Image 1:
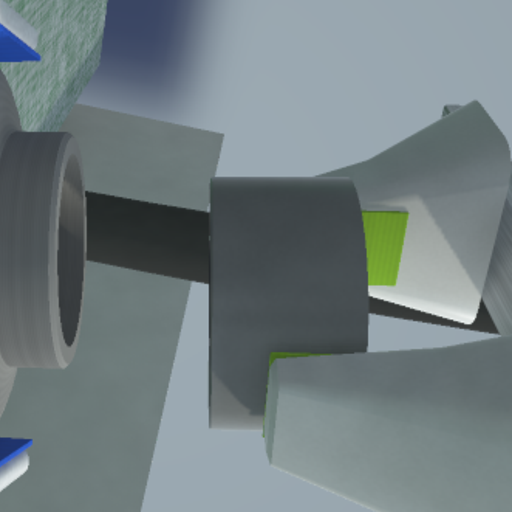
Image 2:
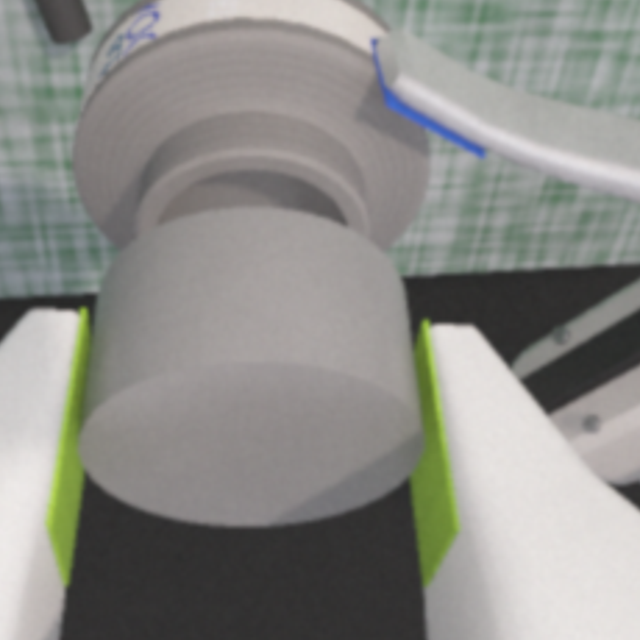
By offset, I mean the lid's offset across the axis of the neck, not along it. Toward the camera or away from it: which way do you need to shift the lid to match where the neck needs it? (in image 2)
Away
